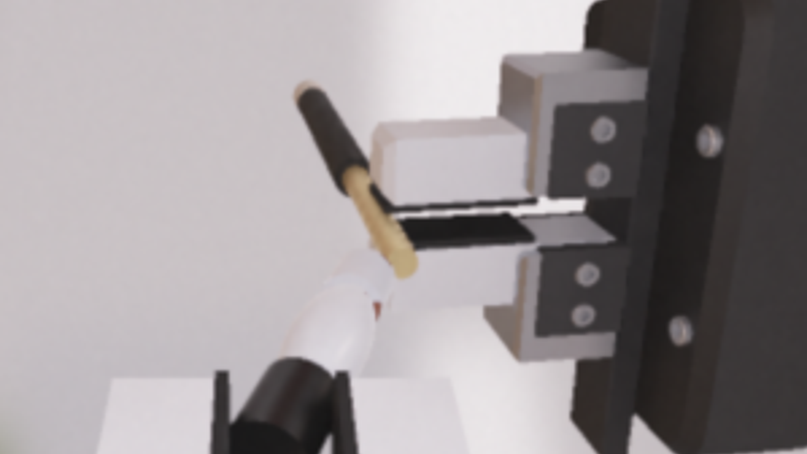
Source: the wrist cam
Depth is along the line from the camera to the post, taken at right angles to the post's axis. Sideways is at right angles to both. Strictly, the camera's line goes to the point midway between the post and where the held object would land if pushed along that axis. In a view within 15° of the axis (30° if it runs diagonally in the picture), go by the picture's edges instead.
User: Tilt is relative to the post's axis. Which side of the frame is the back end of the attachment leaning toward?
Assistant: Left
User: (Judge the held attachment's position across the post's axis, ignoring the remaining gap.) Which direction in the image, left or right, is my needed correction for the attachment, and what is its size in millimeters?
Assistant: Right, 6 mm
